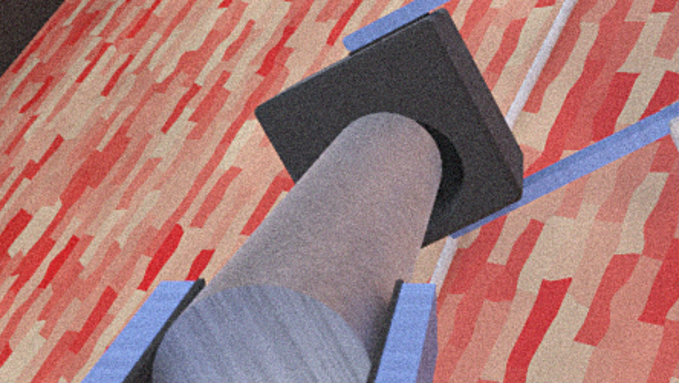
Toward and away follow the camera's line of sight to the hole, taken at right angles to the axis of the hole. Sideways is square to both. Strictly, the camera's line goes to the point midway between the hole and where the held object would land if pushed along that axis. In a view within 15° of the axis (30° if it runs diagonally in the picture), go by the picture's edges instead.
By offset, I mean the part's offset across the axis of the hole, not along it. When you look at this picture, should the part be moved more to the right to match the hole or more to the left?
right
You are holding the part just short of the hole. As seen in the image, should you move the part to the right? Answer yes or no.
Yes
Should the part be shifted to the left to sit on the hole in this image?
No
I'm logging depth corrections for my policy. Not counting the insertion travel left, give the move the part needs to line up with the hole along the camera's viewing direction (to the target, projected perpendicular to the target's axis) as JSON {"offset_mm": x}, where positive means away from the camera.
{"offset_mm": 9.1}
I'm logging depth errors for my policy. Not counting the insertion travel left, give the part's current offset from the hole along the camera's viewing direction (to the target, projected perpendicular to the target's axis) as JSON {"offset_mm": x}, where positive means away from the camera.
{"offset_mm": -9.1}
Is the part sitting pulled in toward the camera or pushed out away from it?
Pulled in toward the camera, 9.1 mm.
